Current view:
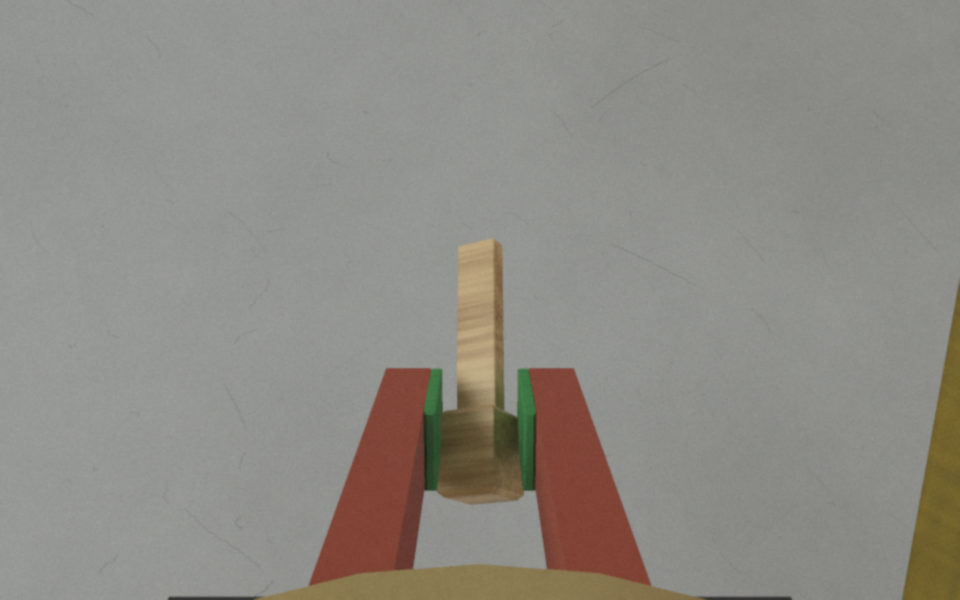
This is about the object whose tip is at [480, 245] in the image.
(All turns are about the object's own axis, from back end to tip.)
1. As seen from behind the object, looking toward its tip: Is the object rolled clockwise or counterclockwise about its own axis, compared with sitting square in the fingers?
counterclockwise
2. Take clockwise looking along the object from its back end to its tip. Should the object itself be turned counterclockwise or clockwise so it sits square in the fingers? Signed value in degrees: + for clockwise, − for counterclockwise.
29
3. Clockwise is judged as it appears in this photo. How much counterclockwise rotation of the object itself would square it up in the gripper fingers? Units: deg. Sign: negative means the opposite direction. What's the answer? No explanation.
-29
